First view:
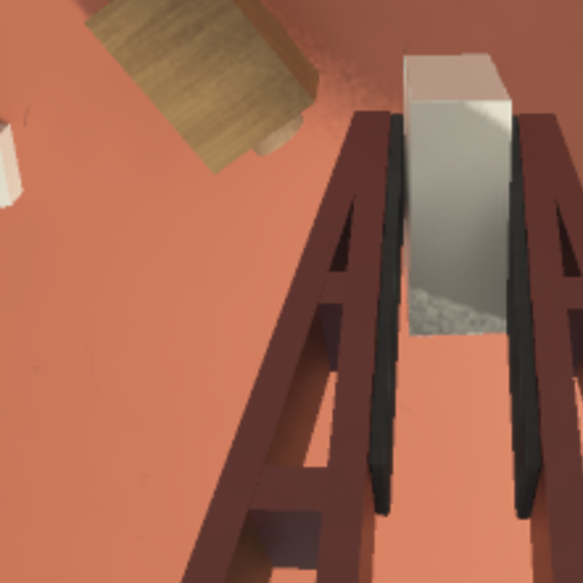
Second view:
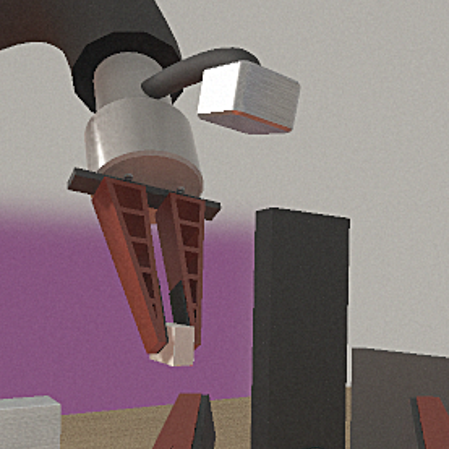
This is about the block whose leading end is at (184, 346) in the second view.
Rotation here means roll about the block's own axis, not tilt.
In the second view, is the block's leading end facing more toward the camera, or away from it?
toward
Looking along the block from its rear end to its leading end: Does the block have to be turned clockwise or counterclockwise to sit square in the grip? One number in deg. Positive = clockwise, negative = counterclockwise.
-5
